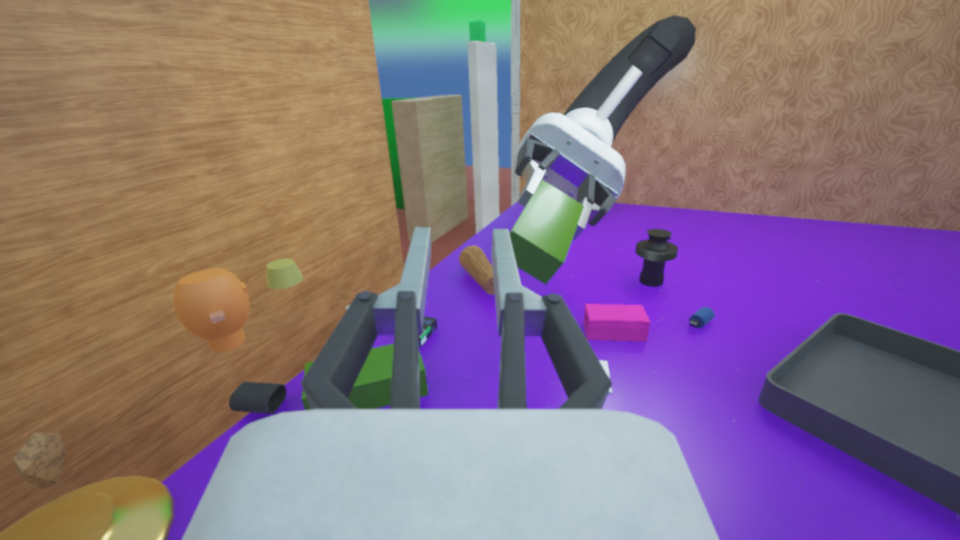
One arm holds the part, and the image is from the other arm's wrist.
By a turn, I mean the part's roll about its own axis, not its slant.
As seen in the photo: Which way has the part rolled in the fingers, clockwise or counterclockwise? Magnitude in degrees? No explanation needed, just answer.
Counterclockwise, 3°
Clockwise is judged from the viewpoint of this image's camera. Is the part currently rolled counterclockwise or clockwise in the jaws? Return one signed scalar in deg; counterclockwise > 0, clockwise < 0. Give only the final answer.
3
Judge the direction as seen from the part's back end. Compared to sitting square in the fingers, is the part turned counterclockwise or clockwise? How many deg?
Clockwise, 3°
